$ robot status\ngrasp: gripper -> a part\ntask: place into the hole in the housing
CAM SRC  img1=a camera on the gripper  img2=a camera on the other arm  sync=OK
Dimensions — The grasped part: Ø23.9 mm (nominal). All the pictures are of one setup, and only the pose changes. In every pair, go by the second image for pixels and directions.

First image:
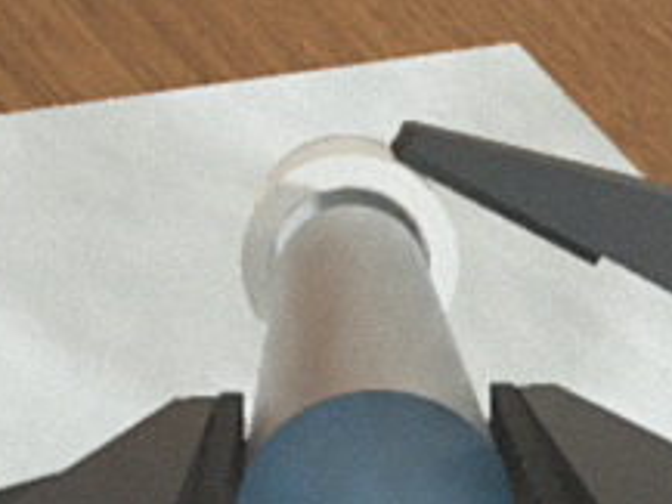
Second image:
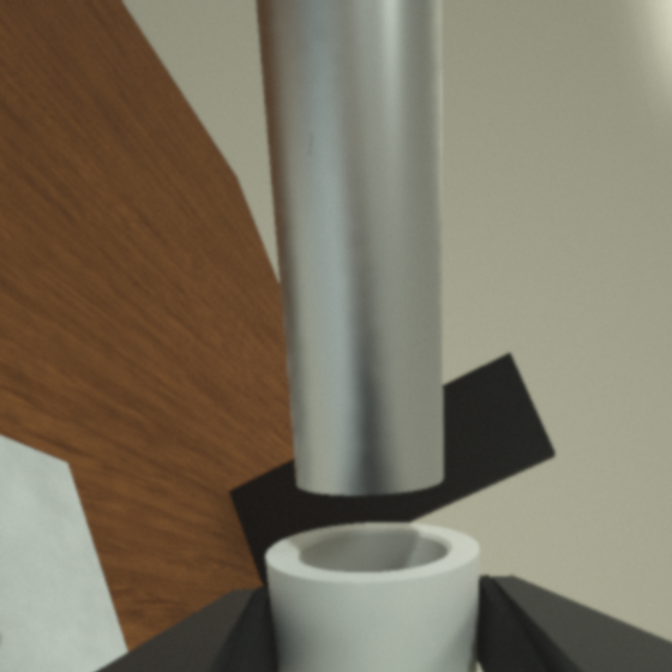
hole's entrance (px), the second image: (372, 548)
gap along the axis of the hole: 11.5 mm

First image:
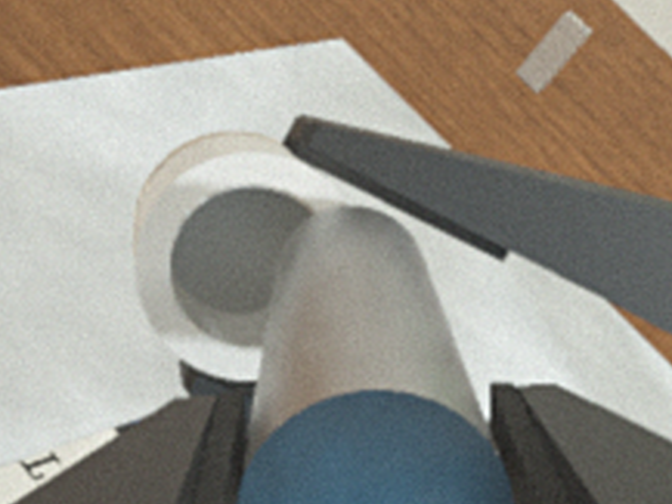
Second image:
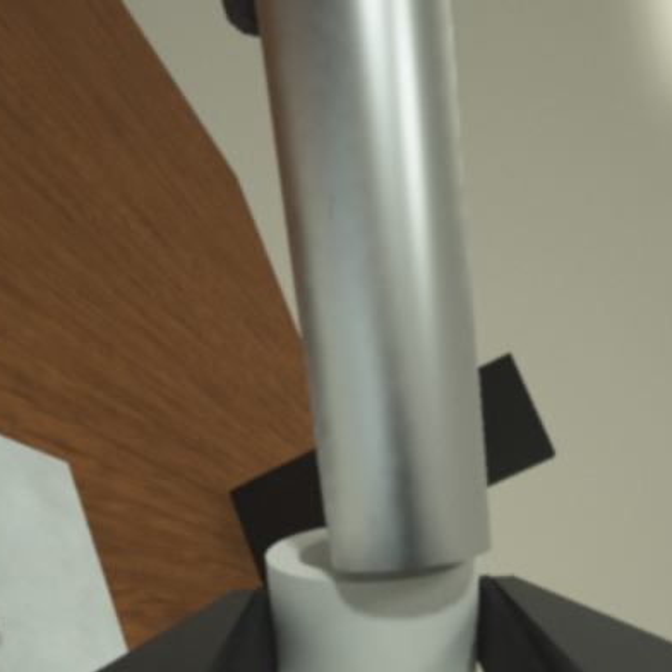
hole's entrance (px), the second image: (372, 548)
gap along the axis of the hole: 2.8 mm

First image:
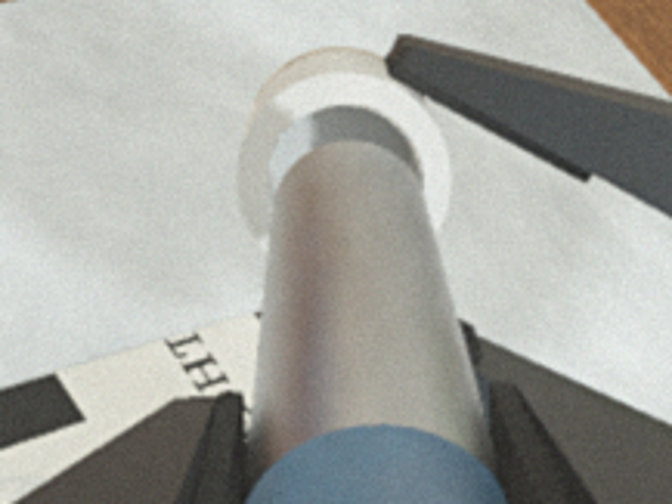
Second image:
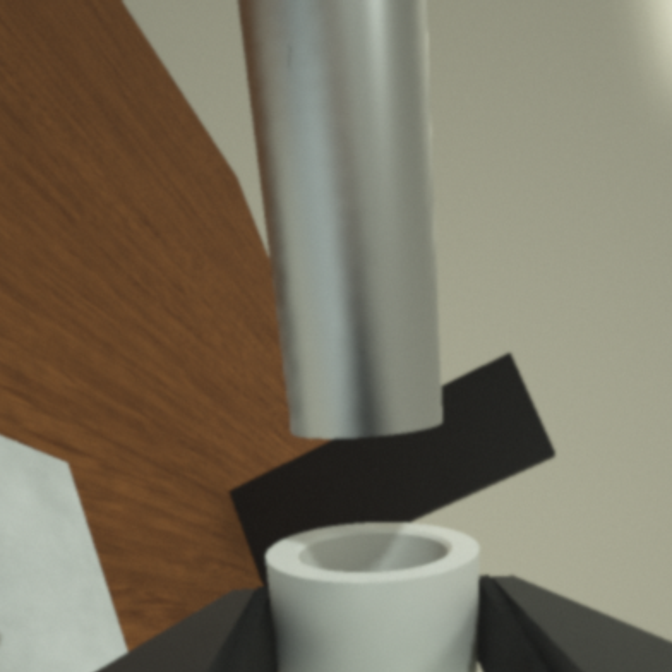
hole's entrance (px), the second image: (372, 548)
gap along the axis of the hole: 20.2 mm

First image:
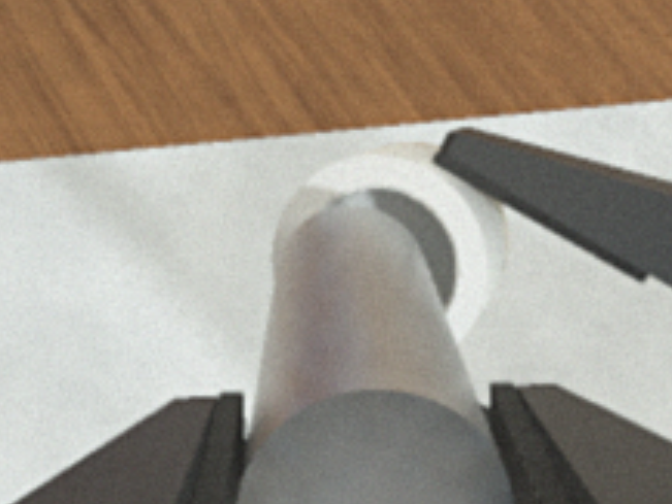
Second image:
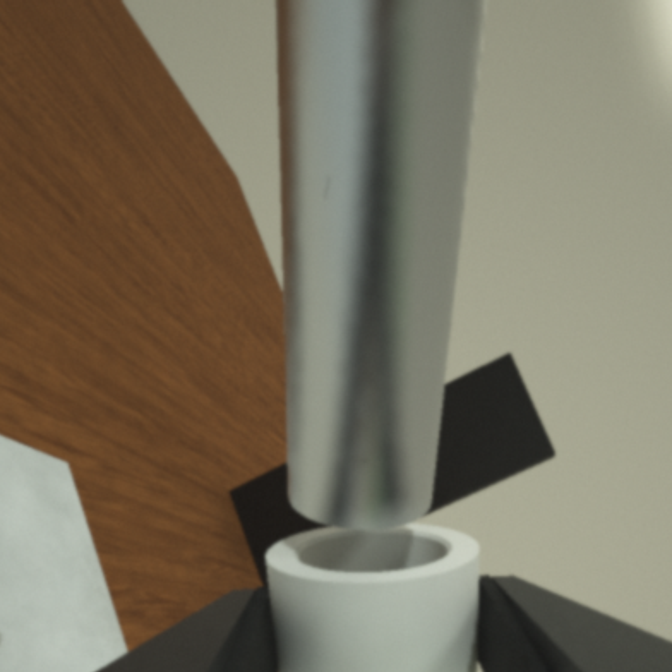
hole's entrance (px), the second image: (372, 548)
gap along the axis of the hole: 8.7 mm

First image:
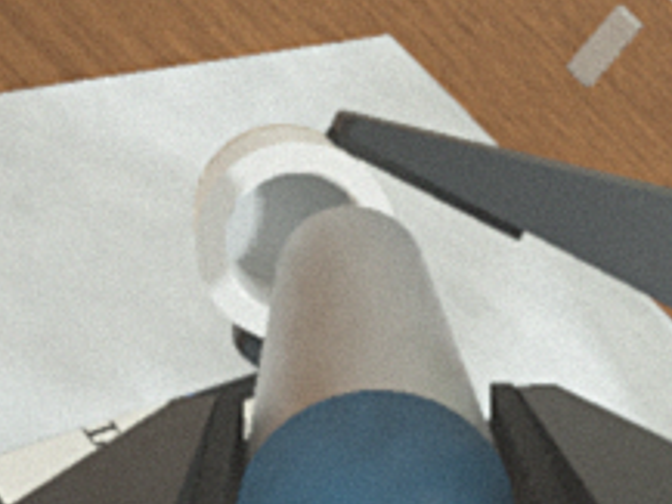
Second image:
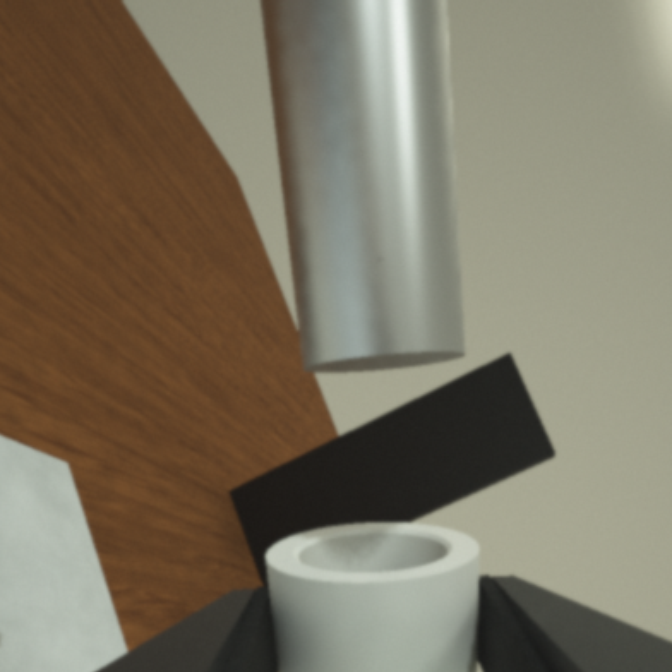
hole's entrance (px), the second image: (372, 548)
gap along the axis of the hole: 29.5 mm

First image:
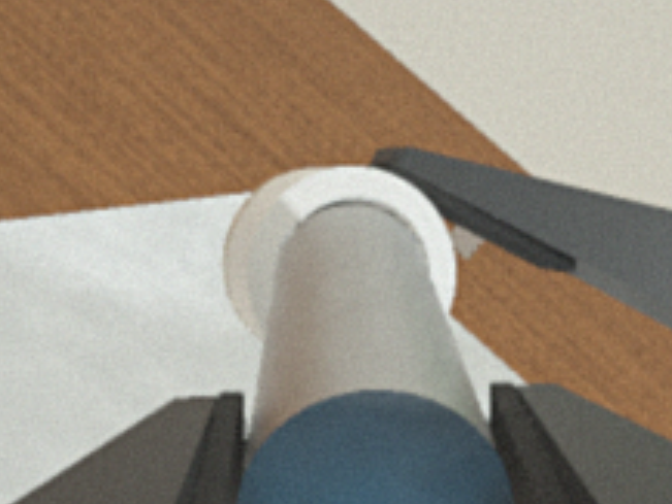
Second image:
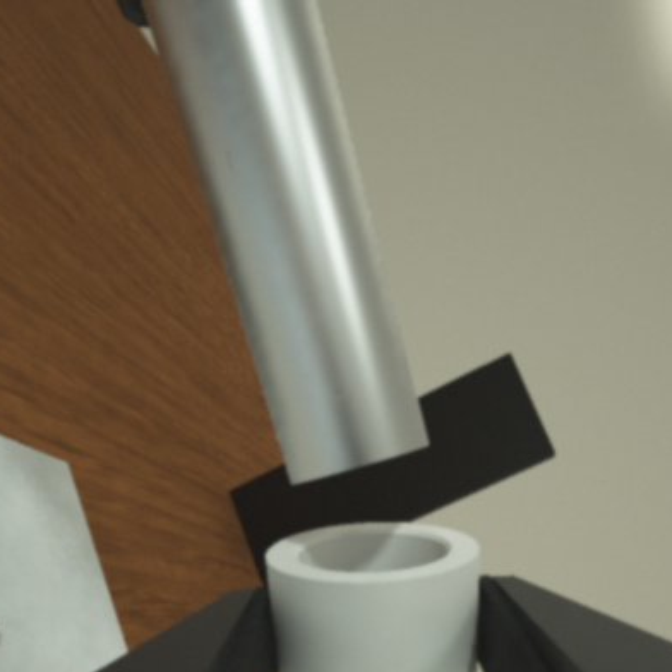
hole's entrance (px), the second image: (372, 548)
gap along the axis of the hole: 13.6 mm
